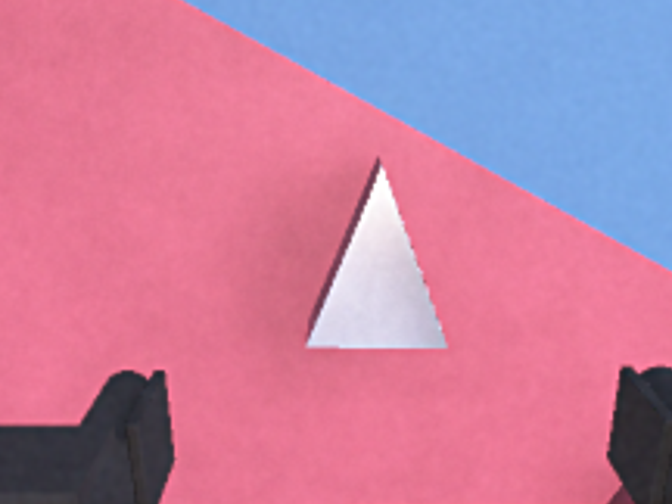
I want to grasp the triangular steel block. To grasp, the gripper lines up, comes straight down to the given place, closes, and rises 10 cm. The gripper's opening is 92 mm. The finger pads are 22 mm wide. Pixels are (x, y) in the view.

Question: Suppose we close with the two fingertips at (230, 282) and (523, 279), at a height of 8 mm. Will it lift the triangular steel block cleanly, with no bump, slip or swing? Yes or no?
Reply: Yes
